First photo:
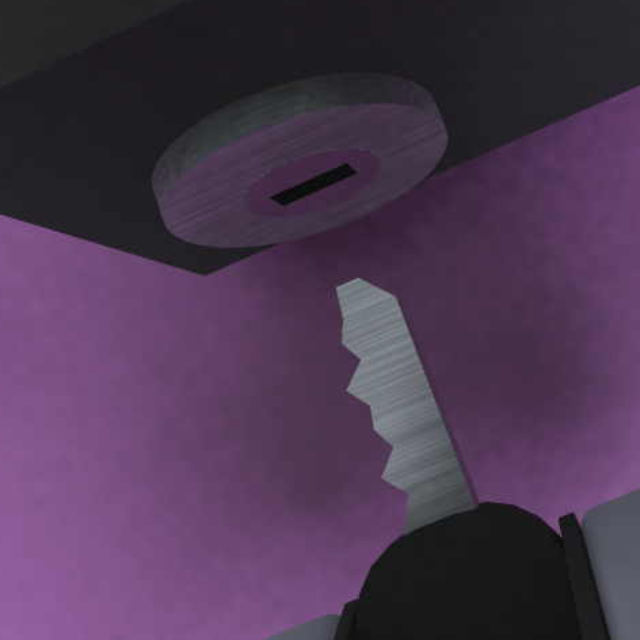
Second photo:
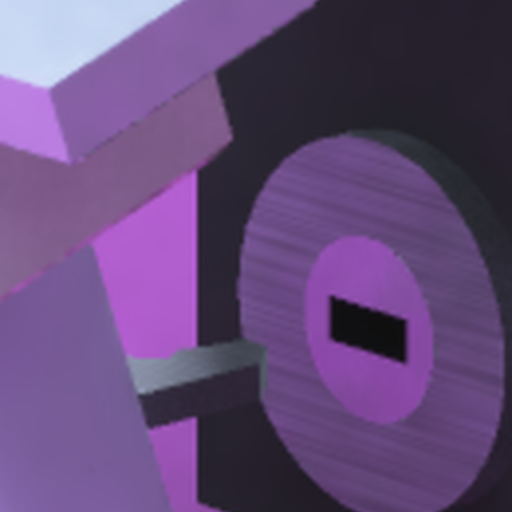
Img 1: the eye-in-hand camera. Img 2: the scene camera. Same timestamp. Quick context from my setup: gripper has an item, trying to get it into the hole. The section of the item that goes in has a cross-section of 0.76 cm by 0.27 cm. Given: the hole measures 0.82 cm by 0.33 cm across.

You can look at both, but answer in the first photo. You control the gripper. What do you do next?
It's lined up and straight, so push it straight in.

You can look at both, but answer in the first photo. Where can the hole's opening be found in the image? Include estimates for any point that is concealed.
[314, 184]

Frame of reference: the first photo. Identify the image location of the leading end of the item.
[351, 284]

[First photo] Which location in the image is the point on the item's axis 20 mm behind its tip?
[426, 489]

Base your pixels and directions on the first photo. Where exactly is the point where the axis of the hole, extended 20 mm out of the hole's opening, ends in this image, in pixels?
[385, 377]

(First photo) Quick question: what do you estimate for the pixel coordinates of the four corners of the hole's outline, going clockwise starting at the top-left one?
[268, 196], [346, 162], [357, 172], [283, 205]

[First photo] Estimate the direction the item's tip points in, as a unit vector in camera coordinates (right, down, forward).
[-0.37, -0.91, 0.19]

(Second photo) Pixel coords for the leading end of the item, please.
[257, 360]

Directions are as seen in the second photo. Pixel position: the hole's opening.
[369, 329]

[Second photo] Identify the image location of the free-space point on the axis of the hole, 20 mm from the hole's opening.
[155, 384]

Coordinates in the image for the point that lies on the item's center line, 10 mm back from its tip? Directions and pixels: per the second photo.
[148, 389]

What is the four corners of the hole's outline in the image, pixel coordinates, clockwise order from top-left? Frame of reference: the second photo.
[330, 294], [408, 319], [408, 365], [329, 339]

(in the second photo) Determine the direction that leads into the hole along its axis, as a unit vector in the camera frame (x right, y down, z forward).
[0.73, -0.21, 0.65]

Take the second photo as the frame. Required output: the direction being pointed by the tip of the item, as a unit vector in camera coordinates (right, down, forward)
[0.73, -0.21, 0.65]

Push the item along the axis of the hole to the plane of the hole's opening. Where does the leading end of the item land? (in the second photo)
[369, 332]

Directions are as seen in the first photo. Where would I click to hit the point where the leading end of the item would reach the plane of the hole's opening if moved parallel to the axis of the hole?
[314, 185]
